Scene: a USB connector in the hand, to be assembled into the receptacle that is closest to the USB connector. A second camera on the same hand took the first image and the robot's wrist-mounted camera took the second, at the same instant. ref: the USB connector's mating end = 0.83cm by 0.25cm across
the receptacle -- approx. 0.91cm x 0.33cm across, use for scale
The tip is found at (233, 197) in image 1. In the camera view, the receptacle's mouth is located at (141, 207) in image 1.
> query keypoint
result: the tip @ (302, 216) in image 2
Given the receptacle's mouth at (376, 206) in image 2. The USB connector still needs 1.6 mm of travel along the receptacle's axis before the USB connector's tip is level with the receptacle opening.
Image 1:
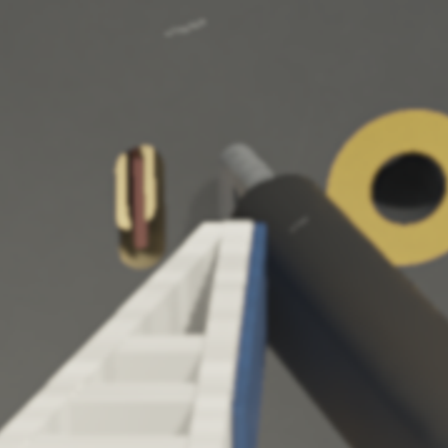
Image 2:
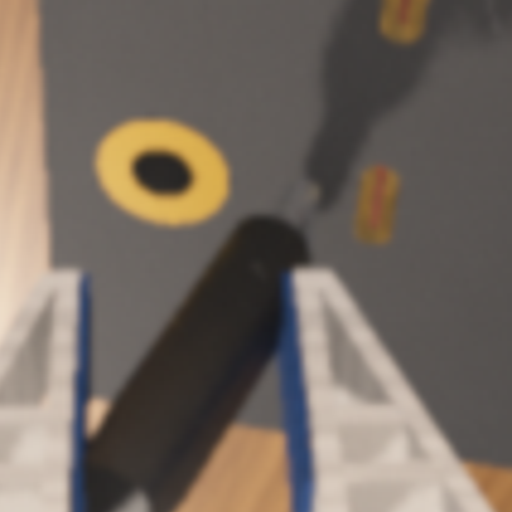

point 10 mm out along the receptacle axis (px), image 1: (160, 268)
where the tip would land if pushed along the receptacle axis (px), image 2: (305, 204)
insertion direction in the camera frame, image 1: [-0.24, -0.34, 0.91]

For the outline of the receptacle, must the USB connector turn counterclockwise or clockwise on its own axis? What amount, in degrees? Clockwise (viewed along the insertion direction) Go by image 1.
1° clockwise
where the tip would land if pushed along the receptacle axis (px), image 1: (230, 188)
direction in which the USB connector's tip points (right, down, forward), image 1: [-0.46, -0.39, 0.80]

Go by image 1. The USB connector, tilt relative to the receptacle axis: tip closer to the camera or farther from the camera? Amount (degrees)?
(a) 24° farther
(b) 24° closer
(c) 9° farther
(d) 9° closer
d

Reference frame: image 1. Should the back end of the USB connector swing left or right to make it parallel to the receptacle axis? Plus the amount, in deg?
11° left

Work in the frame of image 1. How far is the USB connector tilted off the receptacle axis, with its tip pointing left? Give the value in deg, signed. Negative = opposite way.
11
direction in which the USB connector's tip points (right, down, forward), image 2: [0.44, -0.51, 0.74]
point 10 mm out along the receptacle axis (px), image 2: (362, 289)
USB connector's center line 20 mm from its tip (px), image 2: (207, 362)

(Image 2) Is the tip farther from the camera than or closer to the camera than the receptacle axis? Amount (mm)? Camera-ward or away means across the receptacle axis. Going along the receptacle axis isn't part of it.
1.2 mm farther

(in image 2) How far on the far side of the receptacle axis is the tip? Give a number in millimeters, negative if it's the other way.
1.2
